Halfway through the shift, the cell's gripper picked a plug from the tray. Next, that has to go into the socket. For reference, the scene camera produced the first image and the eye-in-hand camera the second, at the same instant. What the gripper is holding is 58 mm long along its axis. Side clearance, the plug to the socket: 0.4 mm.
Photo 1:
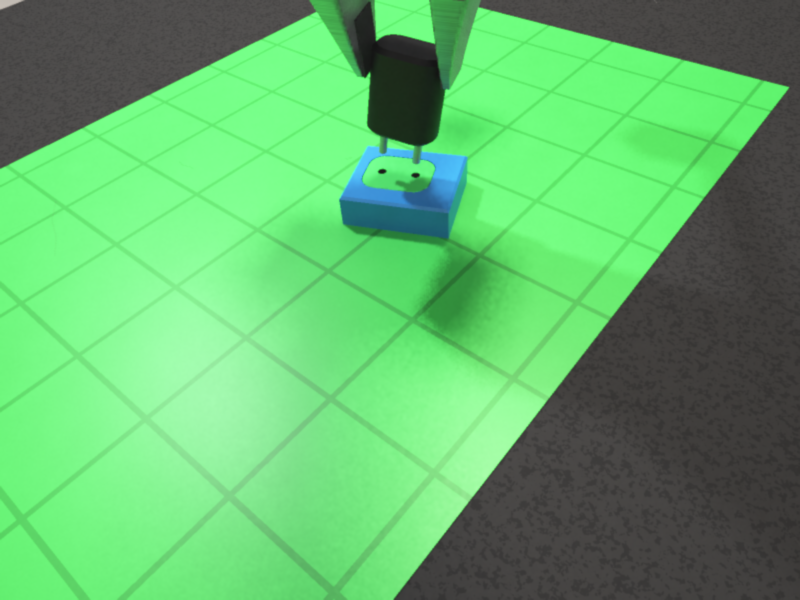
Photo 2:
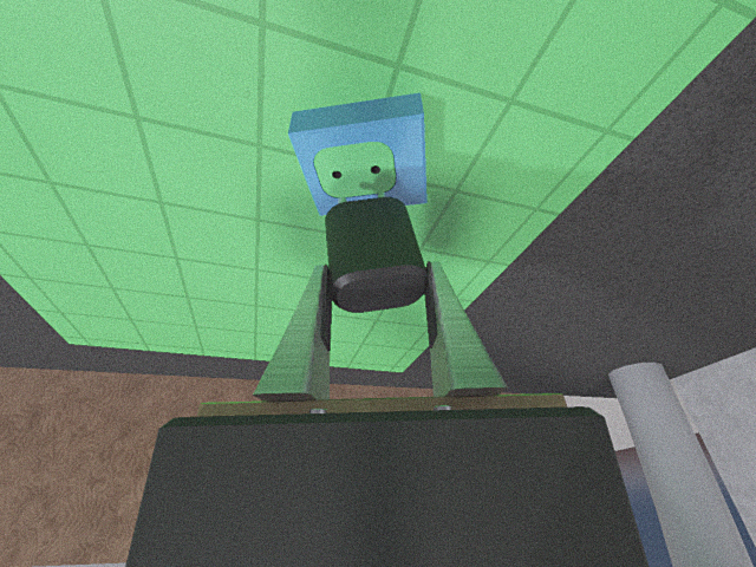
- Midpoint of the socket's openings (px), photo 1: (398,173)
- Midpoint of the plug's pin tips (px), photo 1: (399,157)
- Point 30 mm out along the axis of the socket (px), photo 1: (395,124)
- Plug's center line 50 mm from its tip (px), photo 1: (409,64)
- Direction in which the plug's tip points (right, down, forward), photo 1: [-0.10, 0.71, 0.70]
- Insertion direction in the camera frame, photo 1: [0.06, 0.68, 0.73]
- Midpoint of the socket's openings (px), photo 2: (356,172)
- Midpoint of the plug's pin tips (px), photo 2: (362,197)
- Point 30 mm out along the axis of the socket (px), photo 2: (354,217)
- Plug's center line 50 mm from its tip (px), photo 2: (377,277)
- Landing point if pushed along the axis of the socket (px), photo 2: (362,179)
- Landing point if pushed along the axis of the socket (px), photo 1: (400,178)
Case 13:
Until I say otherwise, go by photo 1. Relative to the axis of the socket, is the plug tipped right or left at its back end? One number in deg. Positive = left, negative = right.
-9
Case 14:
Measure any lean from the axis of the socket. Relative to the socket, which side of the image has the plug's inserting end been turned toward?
Left
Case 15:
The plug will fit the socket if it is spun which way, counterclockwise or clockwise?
counterclockwise
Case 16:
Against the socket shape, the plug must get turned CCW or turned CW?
CCW
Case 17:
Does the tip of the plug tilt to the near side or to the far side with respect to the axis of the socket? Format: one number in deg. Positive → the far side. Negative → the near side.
-2
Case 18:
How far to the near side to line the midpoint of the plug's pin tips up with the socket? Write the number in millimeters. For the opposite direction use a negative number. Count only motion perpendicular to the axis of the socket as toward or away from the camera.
-5.0
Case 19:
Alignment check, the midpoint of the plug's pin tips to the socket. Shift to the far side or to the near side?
Far side
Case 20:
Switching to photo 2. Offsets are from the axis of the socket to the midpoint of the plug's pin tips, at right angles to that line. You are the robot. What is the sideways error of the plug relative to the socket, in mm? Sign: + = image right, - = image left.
+3.1 mm
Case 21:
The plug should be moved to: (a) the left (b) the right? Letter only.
a
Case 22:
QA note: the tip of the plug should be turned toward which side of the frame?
Right
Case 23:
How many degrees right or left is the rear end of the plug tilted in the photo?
7° right.
